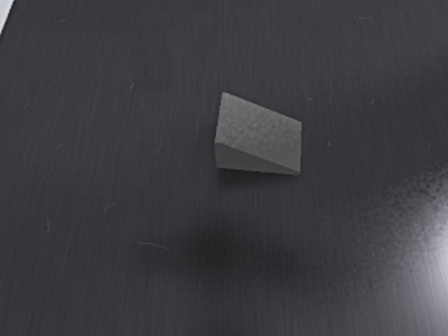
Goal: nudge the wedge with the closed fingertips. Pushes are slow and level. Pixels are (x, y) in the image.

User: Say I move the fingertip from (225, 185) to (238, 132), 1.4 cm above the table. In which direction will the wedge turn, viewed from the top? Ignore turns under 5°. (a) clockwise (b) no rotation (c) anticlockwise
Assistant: a
